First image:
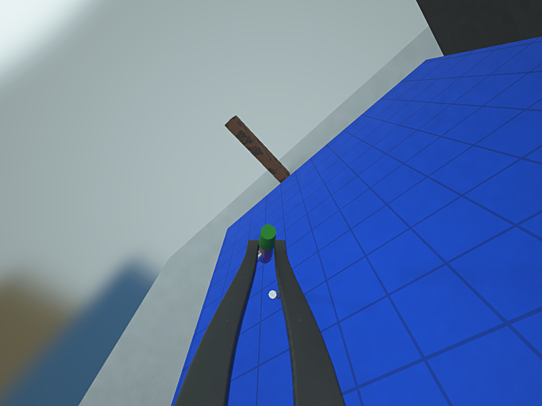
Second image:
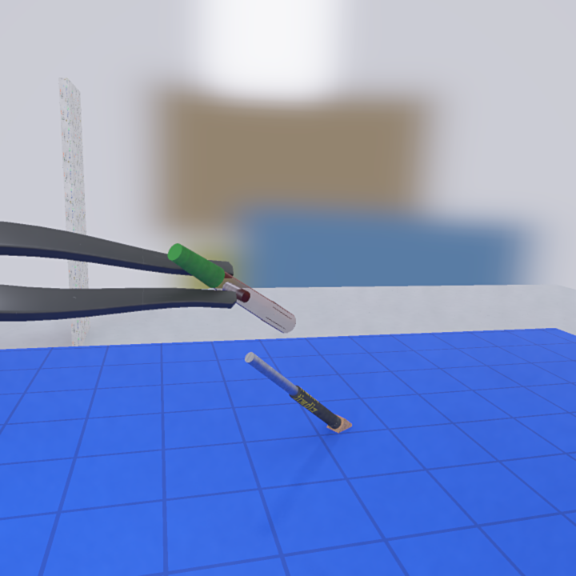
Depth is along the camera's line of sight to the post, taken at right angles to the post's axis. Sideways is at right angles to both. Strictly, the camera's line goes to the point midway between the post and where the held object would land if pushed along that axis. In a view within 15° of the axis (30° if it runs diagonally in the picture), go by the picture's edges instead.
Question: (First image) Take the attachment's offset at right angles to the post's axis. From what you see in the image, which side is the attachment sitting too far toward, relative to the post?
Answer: The left

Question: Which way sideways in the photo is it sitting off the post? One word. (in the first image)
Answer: left

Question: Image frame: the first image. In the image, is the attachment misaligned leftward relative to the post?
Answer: Yes

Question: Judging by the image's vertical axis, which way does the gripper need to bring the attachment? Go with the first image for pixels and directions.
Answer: Down

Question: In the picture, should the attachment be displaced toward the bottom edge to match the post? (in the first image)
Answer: Yes

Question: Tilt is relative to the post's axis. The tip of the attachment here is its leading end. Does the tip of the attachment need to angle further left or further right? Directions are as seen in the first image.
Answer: Further right
